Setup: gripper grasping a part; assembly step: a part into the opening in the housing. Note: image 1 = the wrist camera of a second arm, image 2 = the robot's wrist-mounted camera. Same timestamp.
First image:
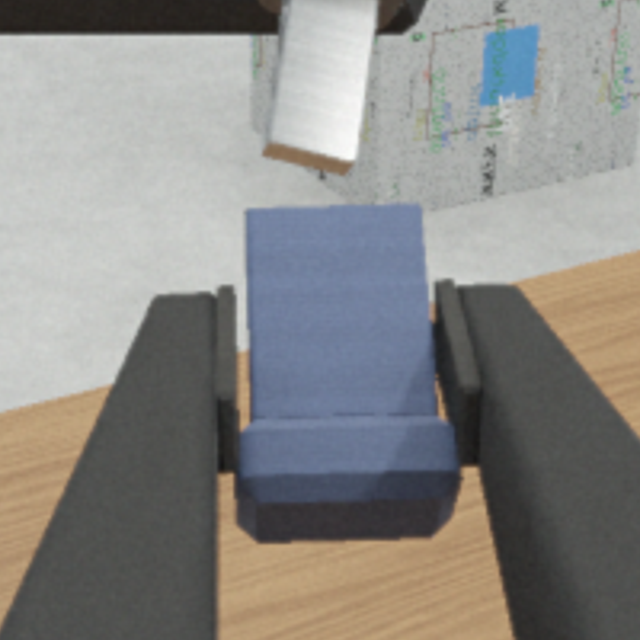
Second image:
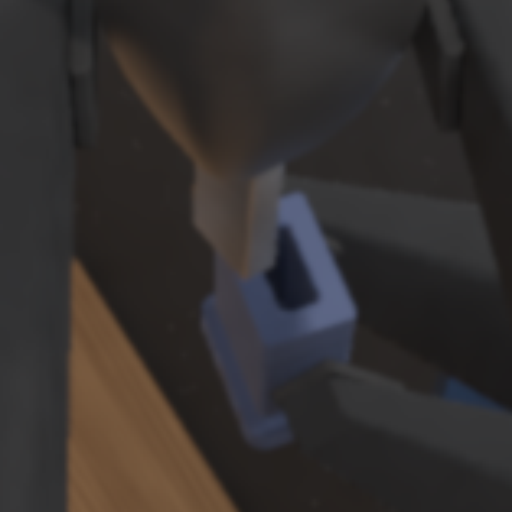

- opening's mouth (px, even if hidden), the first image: [331, 235]
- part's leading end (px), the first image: [307, 158]
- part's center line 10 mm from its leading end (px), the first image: [320, 68]
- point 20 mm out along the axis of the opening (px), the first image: [320, 53]
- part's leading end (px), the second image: [232, 243]
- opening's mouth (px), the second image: [283, 267]
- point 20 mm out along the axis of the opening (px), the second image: [290, 173]
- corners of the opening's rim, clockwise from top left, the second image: [247, 234], [286, 221], [321, 300], [280, 314]
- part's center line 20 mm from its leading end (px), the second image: [243, 104]
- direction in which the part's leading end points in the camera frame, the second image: [-0.01, 0.72, 0.70]
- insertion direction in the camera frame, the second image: [0.03, 0.56, 0.82]
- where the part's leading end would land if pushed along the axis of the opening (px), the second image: [231, 297]
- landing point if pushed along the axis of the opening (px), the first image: [313, 269]
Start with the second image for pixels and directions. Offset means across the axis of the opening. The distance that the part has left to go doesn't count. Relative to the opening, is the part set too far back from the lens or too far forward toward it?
Too far forward toward the lens, 4 mm.
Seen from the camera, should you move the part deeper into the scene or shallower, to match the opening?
Deeper
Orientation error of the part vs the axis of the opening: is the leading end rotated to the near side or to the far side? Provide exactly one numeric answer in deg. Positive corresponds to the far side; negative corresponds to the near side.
-12
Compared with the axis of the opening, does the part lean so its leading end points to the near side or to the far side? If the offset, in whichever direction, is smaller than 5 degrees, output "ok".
near side
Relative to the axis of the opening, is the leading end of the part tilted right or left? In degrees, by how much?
2 degrees left
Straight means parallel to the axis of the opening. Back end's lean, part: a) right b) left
a
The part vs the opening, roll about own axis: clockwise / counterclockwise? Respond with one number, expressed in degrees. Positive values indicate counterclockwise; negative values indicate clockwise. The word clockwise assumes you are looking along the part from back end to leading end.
14
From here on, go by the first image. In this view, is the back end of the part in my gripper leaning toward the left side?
No
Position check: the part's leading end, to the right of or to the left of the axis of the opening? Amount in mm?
2 mm left
